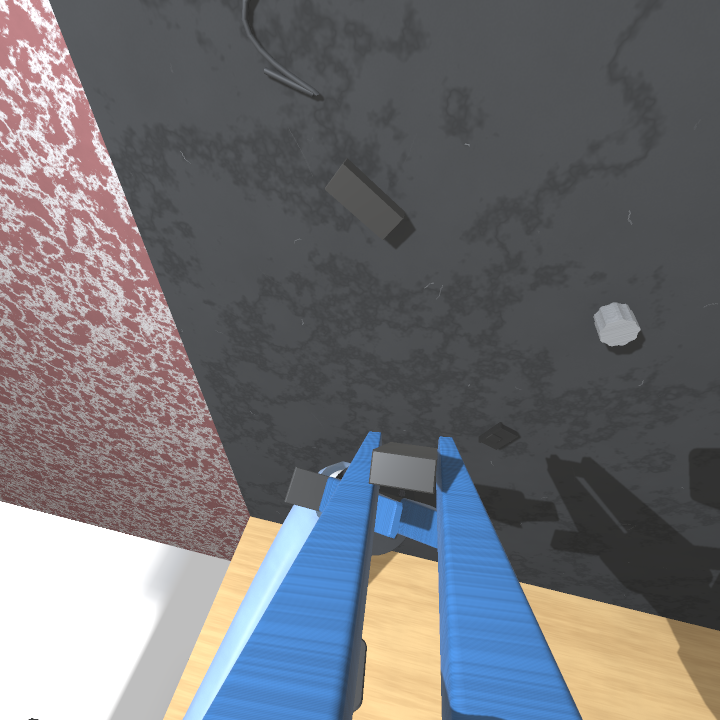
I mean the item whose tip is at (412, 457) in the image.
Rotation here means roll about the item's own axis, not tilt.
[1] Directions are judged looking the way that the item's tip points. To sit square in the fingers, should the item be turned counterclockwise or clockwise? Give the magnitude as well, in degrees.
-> counterclockwise, 3 degrees

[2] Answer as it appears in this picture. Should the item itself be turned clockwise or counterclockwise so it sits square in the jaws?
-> counterclockwise

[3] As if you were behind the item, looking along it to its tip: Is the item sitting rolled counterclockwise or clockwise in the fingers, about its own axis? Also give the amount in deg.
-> clockwise, 3 degrees

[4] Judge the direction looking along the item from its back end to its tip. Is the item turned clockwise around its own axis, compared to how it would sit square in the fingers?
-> yes
